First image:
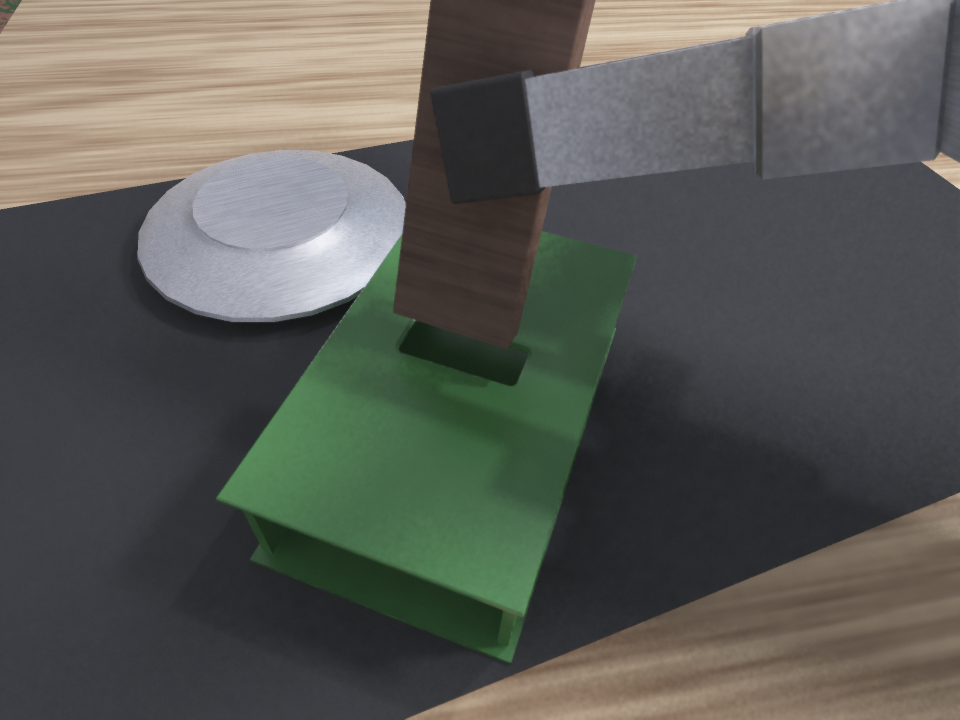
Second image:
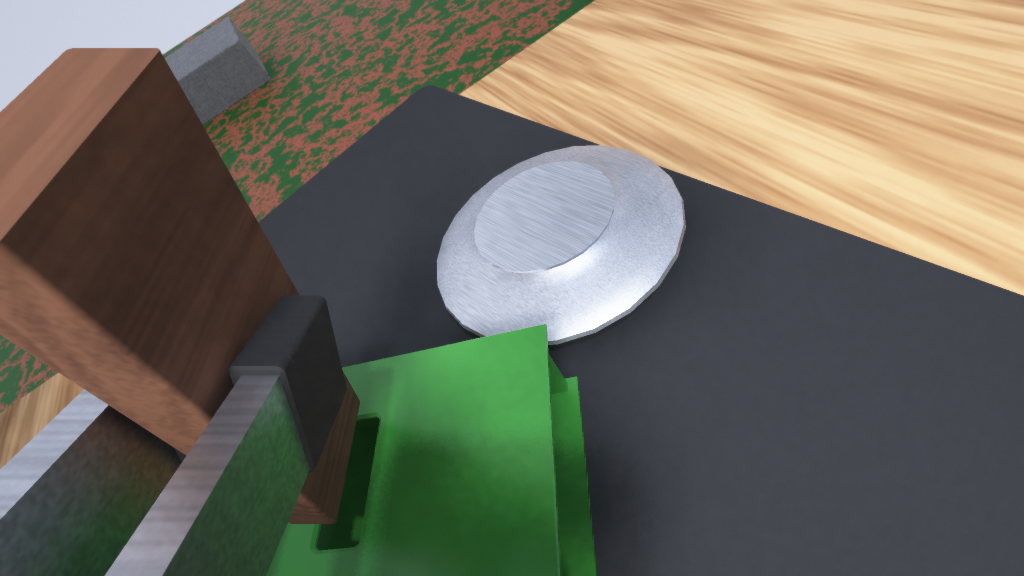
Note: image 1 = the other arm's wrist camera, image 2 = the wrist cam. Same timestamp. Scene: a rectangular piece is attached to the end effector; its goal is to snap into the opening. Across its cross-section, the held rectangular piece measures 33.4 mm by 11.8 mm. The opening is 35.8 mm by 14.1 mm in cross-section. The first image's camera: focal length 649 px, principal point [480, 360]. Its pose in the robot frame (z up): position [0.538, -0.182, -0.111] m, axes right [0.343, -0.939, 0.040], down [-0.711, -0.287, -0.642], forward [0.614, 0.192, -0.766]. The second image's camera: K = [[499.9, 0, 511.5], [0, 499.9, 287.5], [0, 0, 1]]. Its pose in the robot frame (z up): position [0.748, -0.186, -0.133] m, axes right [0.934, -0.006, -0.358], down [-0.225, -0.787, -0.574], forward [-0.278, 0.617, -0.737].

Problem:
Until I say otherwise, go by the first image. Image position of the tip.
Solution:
[455, 322]
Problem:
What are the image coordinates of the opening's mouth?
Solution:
[463, 349]
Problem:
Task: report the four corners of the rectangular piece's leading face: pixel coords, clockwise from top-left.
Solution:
[391, 312], [409, 297], [518, 331], [507, 349]
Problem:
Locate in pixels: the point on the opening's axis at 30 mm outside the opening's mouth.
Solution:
[466, 271]
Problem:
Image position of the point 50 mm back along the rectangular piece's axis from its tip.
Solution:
[488, 137]
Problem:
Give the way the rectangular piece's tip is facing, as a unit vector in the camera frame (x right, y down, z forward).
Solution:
[-0.17, 0.85, 0.50]
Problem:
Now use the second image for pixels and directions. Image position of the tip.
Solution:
[327, 457]
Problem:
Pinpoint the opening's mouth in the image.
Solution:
[347, 478]
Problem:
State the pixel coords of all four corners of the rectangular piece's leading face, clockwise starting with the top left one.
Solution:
[320, 399], [360, 399], [336, 524], [289, 524]
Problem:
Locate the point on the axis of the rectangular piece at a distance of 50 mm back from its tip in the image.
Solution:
[250, 369]
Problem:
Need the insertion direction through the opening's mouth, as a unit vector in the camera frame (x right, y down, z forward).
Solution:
[0.36, 0.57, 0.74]
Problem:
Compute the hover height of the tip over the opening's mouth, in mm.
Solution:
10.2 mm
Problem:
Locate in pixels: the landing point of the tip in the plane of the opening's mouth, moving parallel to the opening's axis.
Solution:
[350, 468]
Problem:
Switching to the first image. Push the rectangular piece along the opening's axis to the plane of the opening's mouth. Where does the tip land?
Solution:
[455, 346]
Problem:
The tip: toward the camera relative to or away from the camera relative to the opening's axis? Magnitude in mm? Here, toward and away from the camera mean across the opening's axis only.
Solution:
away, 1.1 mm
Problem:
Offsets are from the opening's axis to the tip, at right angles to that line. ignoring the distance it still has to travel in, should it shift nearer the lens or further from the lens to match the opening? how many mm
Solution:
nearer the lens, 1.1 mm
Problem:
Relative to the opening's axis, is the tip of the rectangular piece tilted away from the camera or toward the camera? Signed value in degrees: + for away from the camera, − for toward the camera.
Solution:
-19
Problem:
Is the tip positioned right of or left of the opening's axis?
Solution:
left
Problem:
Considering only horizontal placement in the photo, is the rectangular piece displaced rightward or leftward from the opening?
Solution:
It's displaced leftward.
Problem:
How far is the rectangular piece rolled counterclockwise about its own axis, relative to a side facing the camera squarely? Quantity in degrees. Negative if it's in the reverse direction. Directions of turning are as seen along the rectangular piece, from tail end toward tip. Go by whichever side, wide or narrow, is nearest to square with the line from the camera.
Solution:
-16
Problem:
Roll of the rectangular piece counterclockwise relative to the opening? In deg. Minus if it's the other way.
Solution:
-1
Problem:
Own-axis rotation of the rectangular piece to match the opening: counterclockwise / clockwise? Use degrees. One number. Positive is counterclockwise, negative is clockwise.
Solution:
1
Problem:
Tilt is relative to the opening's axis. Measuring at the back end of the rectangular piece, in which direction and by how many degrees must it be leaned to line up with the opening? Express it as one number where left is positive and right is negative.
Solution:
+8°
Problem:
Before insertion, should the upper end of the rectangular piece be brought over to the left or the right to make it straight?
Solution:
left
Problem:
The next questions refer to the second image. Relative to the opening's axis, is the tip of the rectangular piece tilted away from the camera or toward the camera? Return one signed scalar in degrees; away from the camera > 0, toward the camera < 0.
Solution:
19
